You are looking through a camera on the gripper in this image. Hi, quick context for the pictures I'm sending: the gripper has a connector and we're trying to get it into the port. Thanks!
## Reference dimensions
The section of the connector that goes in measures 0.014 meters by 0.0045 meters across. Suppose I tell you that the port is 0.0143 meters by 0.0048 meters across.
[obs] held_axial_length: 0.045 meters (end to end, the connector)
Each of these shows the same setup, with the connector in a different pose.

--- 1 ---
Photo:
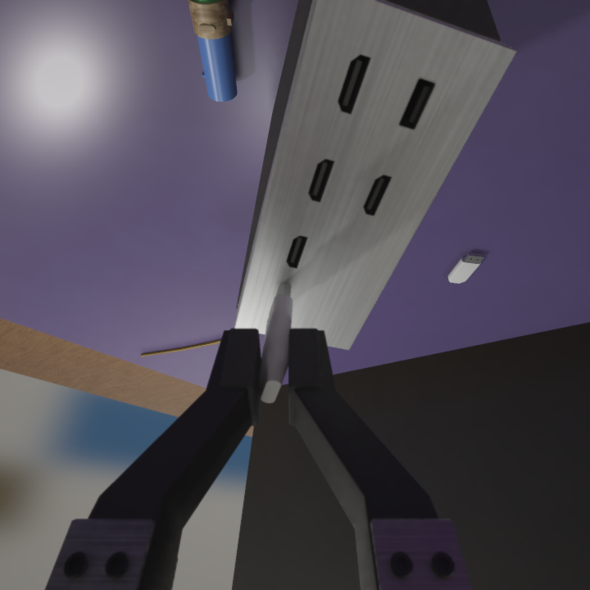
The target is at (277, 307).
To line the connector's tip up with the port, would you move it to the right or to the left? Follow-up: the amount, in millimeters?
Left, 1.4 mm

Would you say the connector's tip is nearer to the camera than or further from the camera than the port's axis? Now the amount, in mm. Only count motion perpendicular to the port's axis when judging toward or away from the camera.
Nearer, 6.3 mm

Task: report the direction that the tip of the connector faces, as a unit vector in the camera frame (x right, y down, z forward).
[0.05, -0.65, 0.76]

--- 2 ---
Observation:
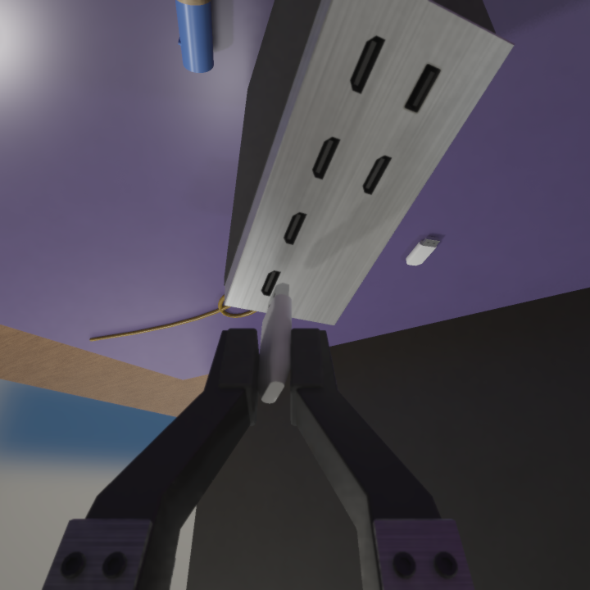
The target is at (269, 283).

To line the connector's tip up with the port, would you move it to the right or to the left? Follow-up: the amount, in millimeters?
Left, 2.6 mm

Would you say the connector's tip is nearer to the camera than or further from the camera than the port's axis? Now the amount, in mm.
Nearer, 1.4 mm

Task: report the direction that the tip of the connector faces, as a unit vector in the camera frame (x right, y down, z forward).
[0.00, -0.66, 0.75]

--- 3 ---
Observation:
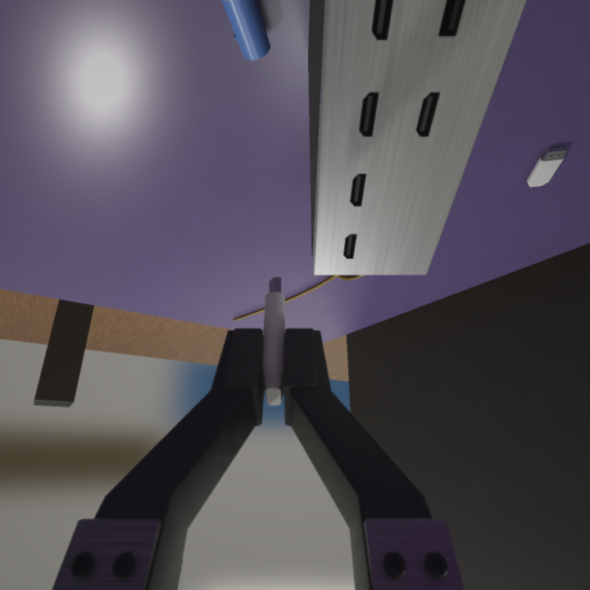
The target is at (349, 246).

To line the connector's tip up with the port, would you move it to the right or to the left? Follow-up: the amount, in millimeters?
Right, 30.9 mm

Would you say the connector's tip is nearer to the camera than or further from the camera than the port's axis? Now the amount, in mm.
Nearer, 2.9 mm

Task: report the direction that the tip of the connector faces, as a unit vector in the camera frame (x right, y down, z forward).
[-0.02, -0.75, 0.66]

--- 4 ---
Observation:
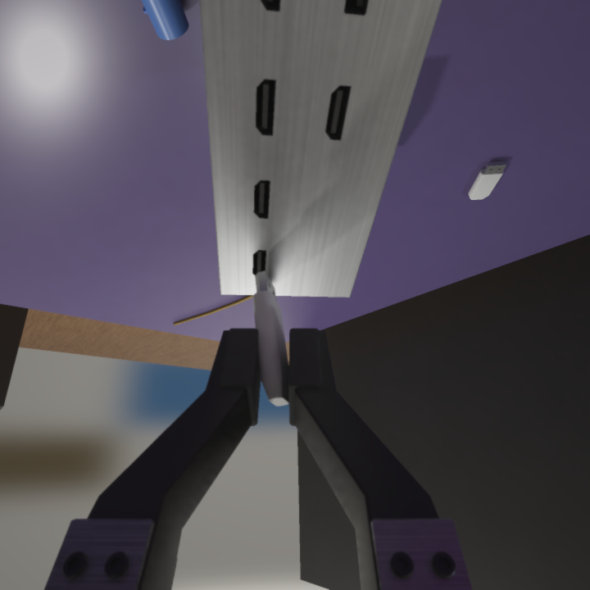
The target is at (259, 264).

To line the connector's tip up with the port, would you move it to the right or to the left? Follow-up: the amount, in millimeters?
Left, 2.0 mm

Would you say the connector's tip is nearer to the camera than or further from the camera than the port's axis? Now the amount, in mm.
Further, 5.7 mm

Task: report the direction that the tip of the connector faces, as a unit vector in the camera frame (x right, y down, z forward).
[-0.14, -0.87, 0.47]

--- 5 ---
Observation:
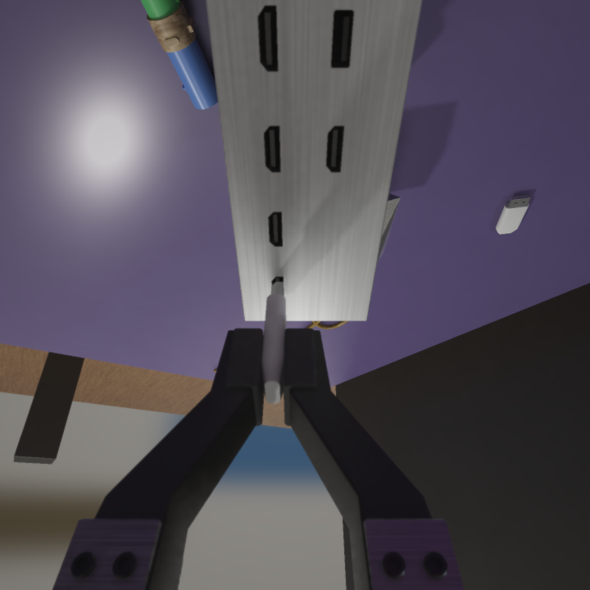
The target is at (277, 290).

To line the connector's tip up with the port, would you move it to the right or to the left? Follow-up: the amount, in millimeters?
0.0 mm

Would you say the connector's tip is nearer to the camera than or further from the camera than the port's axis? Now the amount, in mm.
0.0 mm

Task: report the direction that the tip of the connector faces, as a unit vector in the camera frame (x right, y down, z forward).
[0.00, -0.66, 0.75]

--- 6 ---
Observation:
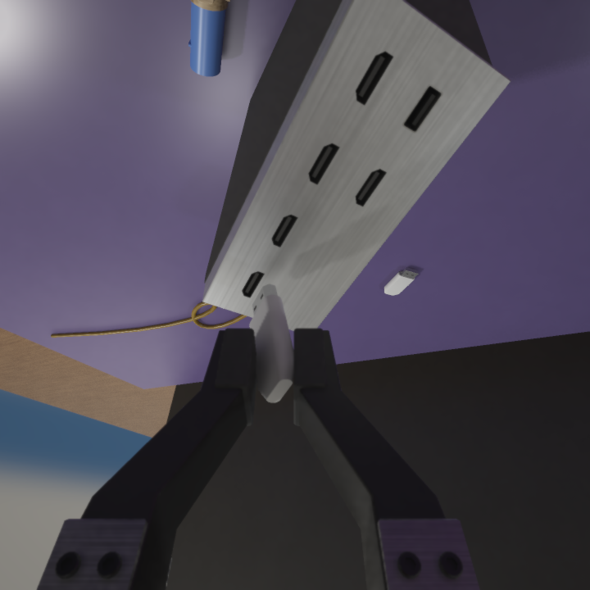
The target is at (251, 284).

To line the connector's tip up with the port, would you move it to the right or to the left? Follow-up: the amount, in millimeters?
Left, 4.2 mm

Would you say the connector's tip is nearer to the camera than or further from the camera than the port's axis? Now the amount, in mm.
0.0 mm

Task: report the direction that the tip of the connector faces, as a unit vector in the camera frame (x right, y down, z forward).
[-0.18, -0.64, 0.75]

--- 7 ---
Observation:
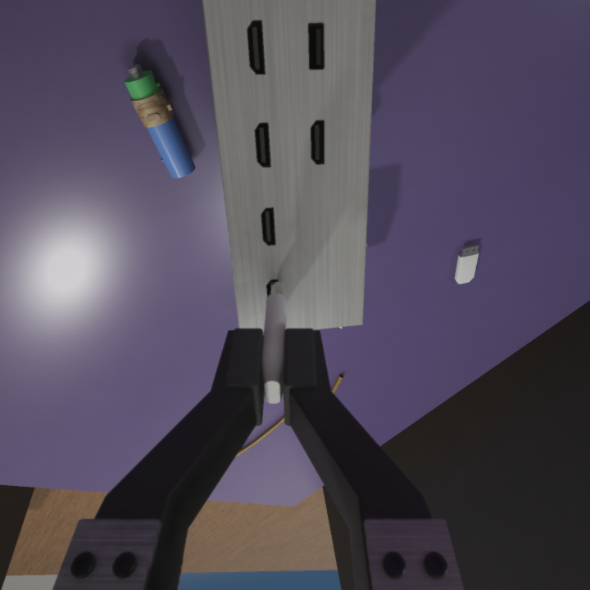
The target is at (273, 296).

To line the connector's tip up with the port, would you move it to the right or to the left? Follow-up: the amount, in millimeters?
Left, 1.8 mm

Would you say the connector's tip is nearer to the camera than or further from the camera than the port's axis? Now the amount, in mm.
Nearer, 0.9 mm

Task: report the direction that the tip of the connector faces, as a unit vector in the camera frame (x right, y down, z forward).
[0.00, -0.66, 0.75]

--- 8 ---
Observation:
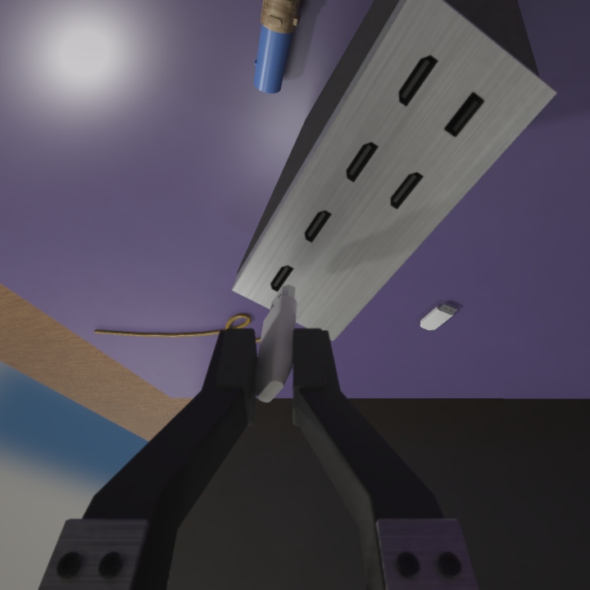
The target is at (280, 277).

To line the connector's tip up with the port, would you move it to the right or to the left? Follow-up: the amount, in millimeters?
Left, 2.0 mm

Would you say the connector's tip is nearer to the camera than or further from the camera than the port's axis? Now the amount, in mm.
Further, 0.9 mm

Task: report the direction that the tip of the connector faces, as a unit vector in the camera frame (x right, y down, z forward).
[0.05, -0.64, 0.76]
